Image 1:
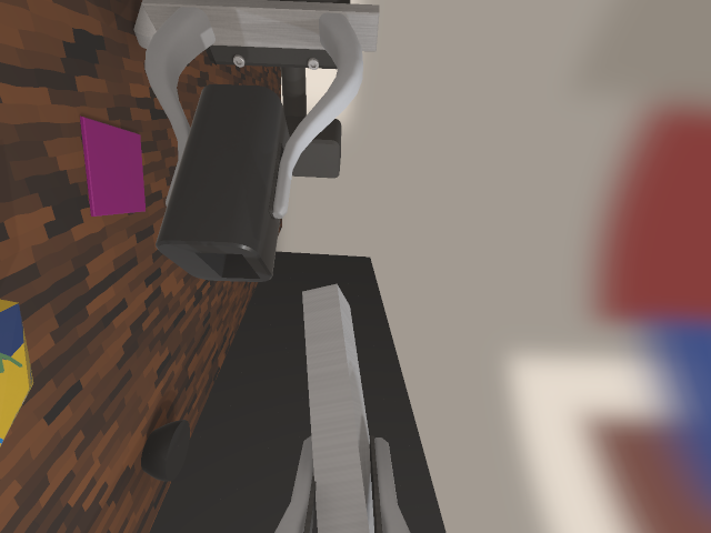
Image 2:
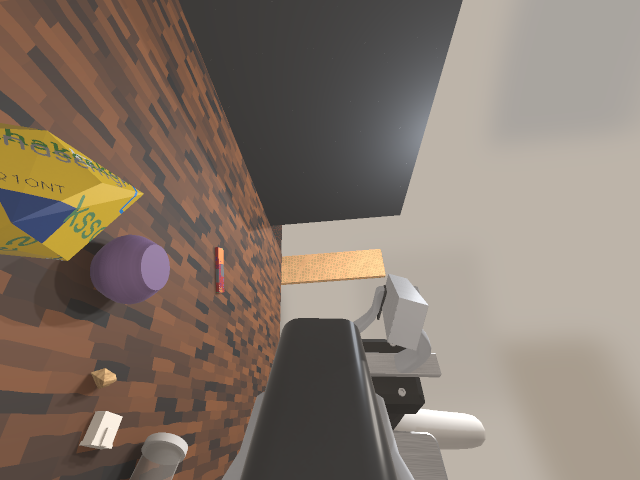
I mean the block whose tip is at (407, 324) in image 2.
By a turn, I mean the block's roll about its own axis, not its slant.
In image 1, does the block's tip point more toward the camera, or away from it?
away
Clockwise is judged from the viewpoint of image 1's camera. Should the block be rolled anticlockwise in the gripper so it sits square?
no
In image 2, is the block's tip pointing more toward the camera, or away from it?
toward
